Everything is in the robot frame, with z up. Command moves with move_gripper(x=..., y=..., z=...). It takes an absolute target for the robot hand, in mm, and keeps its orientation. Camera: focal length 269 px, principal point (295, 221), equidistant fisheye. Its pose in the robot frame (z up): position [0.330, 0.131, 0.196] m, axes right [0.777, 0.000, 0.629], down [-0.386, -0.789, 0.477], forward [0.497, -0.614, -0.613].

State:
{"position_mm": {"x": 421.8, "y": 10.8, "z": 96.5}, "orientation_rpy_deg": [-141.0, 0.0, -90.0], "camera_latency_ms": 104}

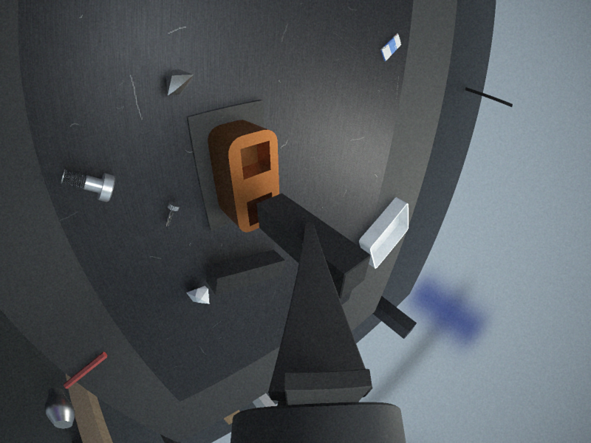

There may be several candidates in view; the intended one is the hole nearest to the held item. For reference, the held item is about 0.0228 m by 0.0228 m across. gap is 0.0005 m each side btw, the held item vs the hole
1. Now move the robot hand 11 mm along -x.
move_gripper(x=410.8, y=10.8, z=96.5)

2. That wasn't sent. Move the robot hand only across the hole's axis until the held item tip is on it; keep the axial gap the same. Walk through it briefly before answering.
Now at {"x": 421.8, "y": 10.8, "z": 96.5}
Move by {"x": -1.5, "y": -4.9, "z": 0.0}
x: 421.8 - 1.5 = 420.3
y: 10.8 - 4.9 = 5.9
z: 96.5 + 0.0 = 96.5
=> move_gripper(x=420.3, y=5.9, z=96.5)
